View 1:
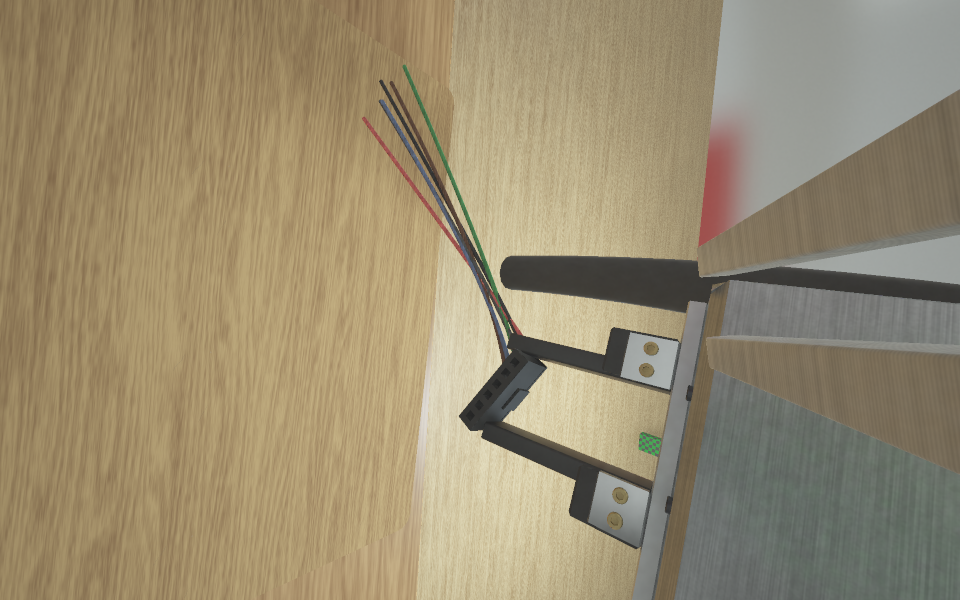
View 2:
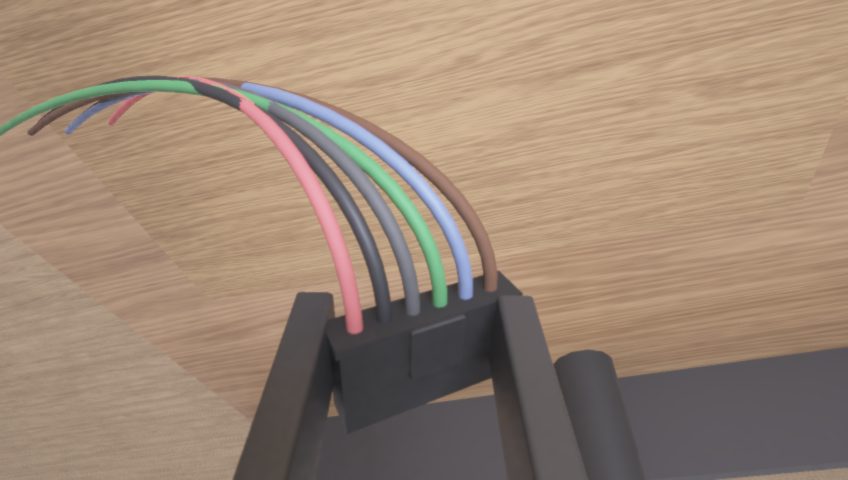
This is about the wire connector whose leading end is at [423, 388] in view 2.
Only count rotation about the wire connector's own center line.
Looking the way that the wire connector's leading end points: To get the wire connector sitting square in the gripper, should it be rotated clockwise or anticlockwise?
clockwise
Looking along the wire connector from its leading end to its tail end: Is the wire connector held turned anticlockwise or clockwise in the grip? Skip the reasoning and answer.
clockwise
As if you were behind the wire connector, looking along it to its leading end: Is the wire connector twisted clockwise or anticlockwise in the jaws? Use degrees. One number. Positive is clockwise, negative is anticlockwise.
-26
